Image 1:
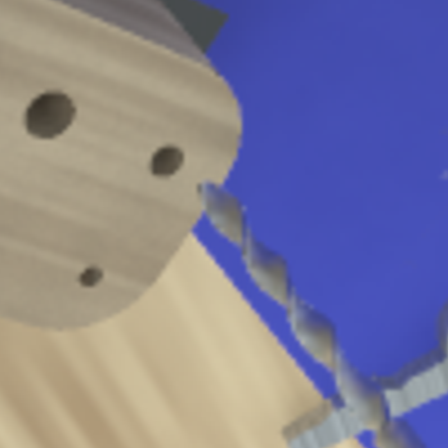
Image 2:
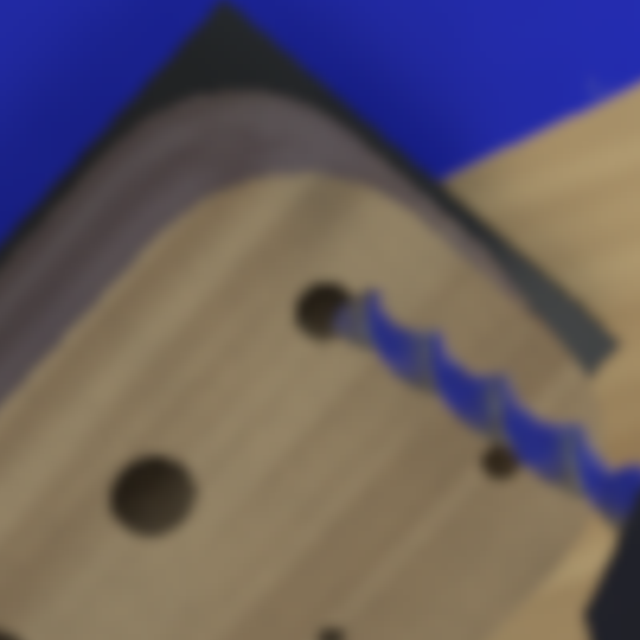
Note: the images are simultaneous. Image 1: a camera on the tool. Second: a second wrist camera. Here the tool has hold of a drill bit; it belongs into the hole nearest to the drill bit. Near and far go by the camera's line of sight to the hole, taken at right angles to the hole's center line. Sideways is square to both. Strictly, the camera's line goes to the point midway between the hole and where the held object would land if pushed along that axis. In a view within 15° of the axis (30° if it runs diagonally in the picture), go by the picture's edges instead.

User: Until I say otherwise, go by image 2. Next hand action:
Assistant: Swing the drill bit's rear end 9° left and 4° toward the bottom of the picture, pivoting on its leading end. Move the drill bit 2 mm toward the bottom of the picture. Then guide it straight in.
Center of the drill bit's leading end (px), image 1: [209, 189]
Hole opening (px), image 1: [166, 161]
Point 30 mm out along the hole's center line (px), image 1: [292, 335]
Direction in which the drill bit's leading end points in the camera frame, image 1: [-0.43, -0.68, 0.60]
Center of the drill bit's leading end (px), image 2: [357, 311]
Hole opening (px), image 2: [324, 311]
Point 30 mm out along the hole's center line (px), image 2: [456, 511]
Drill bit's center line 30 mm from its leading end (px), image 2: [589, 470]
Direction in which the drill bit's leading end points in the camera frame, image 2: [-0.30, -0.25, 0.92]
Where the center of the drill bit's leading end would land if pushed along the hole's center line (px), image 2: [333, 276]
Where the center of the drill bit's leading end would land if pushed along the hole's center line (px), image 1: [186, 158]
